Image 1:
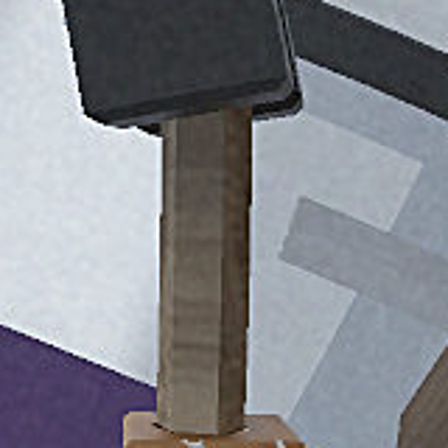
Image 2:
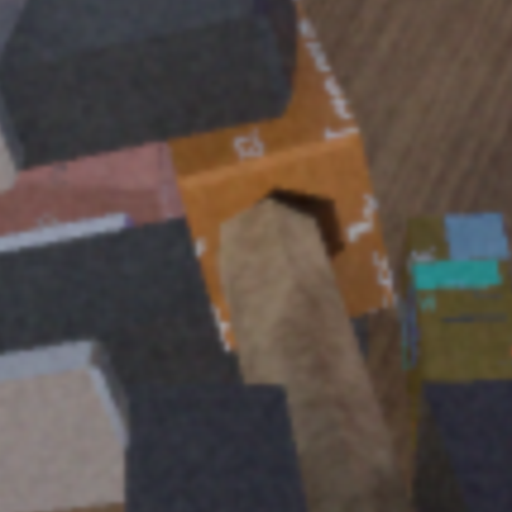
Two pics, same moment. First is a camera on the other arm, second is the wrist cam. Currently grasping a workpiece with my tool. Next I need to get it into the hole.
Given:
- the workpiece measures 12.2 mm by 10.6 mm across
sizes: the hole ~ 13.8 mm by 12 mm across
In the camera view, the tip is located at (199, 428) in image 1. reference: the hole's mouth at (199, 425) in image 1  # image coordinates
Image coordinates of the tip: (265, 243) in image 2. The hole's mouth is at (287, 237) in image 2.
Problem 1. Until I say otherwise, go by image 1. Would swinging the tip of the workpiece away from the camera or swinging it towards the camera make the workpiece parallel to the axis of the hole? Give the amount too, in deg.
0°
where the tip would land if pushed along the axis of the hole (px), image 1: (199, 429)
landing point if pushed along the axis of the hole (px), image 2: (265, 242)
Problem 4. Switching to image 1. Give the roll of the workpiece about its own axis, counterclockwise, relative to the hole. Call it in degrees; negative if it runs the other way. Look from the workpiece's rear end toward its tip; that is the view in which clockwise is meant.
-14
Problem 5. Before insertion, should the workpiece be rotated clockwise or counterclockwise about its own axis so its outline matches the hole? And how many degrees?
14° counterclockwise
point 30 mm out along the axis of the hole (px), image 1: (204, 207)
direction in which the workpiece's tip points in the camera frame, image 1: [-0.01, 0.99, 0.17]
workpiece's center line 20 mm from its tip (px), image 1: (204, 280)
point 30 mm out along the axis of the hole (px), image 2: (339, 400)
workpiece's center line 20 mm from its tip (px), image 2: (295, 346)
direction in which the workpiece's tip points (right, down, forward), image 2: [-0.08, -0.54, 0.84]
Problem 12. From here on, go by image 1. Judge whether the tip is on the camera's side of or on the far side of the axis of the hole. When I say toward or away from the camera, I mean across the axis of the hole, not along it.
camera's side
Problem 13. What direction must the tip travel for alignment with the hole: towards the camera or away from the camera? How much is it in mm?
3 mm away
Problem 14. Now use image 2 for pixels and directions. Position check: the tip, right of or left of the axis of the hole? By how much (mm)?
3 mm left
